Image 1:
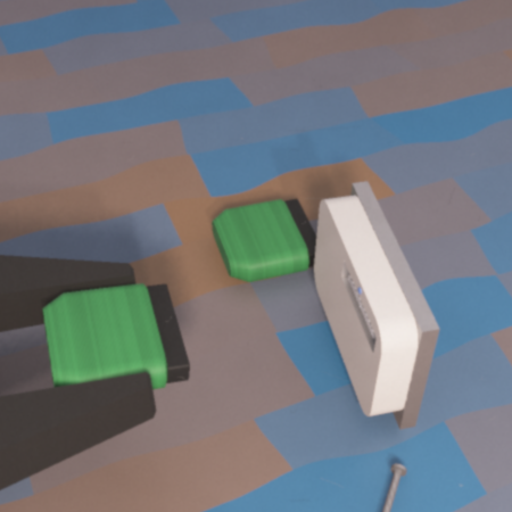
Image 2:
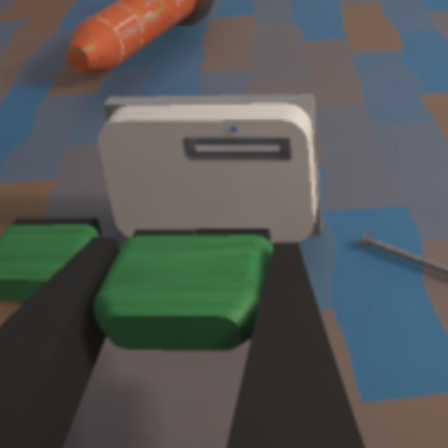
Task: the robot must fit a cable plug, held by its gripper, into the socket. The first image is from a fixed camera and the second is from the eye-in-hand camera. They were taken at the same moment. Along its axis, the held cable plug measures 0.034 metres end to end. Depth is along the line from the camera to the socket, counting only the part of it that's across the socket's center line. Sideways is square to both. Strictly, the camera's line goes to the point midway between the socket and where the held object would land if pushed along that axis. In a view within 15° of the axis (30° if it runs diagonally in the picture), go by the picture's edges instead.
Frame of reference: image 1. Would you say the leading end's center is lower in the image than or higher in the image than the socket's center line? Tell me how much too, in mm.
higher, 1.6 mm
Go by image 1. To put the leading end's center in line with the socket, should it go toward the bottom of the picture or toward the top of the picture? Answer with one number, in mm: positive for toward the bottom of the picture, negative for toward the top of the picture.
1.6
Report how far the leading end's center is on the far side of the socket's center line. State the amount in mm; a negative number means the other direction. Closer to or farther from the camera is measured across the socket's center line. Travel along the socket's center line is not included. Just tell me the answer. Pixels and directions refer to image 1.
-5.7
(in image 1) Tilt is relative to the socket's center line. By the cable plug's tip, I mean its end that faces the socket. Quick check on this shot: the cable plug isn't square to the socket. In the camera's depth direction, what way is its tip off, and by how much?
Away from the camera, 6°
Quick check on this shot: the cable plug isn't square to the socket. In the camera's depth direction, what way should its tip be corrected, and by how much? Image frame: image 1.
Toward the camera, 6°
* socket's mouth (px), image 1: [358, 305]
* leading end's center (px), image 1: [177, 330]
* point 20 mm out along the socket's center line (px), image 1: [292, 316]
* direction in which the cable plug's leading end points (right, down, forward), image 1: [0.94, -0.11, 0.32]
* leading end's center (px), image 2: [202, 241]
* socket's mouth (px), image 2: [236, 149]
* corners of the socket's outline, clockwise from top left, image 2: [181, 138], [290, 137], [291, 160], [185, 161]
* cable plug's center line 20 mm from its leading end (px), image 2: [186, 290]
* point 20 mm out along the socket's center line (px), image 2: [223, 185]
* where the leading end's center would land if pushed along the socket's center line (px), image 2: [243, 132]
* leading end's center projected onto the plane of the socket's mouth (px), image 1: [362, 299]
